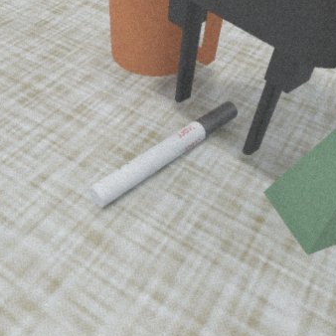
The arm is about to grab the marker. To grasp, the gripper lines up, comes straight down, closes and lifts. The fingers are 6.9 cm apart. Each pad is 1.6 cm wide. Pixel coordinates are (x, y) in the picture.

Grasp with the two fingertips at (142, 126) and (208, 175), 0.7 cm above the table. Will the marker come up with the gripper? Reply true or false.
true
